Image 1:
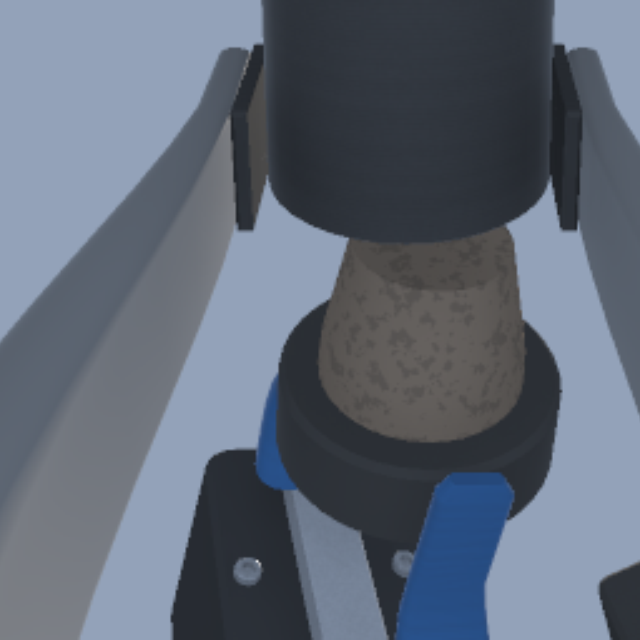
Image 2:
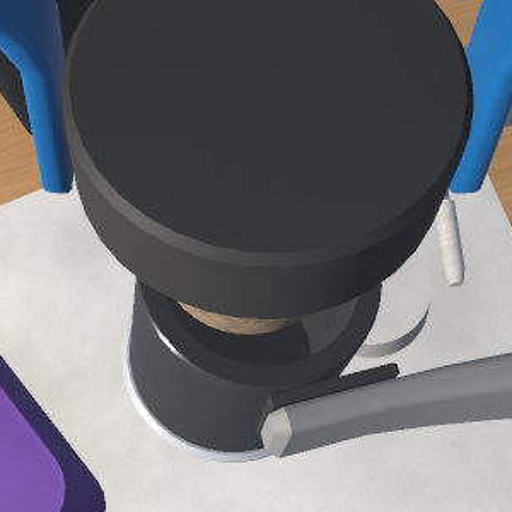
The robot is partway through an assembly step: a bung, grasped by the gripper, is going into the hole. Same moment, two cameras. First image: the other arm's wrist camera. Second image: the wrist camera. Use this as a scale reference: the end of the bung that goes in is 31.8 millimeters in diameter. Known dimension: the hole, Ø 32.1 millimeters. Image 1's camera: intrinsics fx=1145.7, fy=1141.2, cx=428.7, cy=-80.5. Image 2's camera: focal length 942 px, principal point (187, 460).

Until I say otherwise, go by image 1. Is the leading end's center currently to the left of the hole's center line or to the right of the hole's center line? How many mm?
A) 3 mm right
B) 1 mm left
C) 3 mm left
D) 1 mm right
A

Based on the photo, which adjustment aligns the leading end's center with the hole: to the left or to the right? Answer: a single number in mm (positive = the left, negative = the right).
3

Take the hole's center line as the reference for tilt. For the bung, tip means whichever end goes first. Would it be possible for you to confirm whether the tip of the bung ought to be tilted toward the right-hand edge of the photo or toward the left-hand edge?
It ought to be tilted toward the left-hand edge.

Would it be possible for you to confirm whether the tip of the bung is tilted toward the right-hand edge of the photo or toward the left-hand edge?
It is tilted toward the right-hand edge.

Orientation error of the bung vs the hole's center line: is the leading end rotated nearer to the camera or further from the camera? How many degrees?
Nearer, 4 degrees

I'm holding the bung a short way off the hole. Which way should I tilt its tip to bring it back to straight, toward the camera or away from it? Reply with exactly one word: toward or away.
away

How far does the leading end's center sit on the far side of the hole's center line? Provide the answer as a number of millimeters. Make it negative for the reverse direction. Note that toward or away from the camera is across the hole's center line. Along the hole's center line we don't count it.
6

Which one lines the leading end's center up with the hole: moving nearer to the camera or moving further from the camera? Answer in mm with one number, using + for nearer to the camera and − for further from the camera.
6
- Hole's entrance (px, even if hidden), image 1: (409, 171)
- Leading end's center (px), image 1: (432, 239)
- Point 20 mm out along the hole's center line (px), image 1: (409, 294)
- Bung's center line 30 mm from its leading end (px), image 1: (417, 398)
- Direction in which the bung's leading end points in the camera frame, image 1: [0.08, -0.94, -0.33]
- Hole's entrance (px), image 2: (261, 271)
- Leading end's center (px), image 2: (247, 256)
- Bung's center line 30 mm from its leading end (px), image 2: (263, 119)
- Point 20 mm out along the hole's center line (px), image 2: (284, 207)
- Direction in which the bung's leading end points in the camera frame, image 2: [0.00, 0.31, 0.95]
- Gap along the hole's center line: 14 mm
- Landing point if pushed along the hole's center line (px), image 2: (233, 298)
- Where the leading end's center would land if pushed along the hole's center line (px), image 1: (432, 153)
